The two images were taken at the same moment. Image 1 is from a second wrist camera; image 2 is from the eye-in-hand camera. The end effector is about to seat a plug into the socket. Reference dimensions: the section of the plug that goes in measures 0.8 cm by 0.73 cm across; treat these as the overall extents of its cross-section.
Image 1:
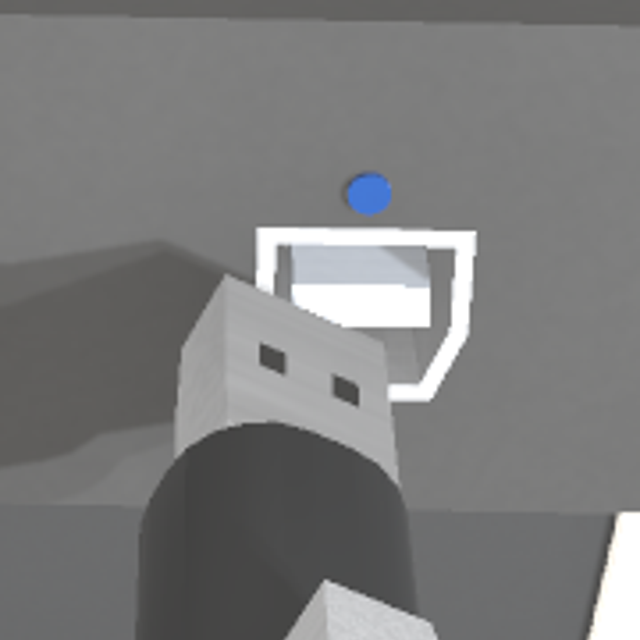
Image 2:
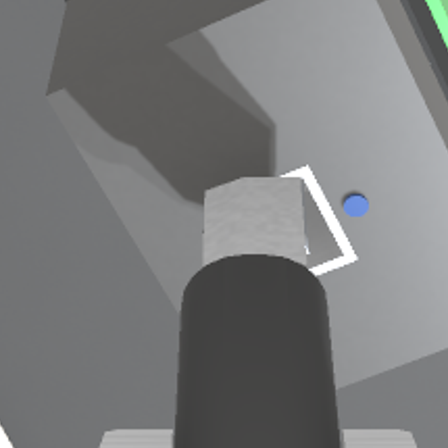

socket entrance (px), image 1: (362, 315)
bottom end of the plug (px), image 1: (267, 367)
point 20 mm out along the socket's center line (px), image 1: (387, 577)
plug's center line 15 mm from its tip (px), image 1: (274, 568)
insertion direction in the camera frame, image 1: [0.00, -0.49, 0.87]
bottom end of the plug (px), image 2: (252, 219)
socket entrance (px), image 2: (281, 233)
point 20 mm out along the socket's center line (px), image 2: (288, 392)
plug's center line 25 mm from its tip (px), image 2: (256, 434)
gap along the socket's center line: 3.8 mm
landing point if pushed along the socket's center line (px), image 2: (251, 194)
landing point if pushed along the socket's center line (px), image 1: (266, 323)
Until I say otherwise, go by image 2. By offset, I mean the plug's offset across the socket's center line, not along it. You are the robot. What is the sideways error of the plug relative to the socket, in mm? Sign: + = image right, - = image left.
-2.2 mm
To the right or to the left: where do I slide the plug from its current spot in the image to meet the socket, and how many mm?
To the right, 2.2 mm
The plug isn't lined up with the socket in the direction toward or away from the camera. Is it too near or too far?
Too near
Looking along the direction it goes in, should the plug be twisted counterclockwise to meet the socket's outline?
Yes.
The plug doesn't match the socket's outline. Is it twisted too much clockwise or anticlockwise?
clockwise
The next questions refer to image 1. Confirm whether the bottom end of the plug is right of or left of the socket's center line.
left
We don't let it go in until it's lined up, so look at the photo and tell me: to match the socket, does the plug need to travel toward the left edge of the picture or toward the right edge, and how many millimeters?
Toward the right edge, 4.5 mm
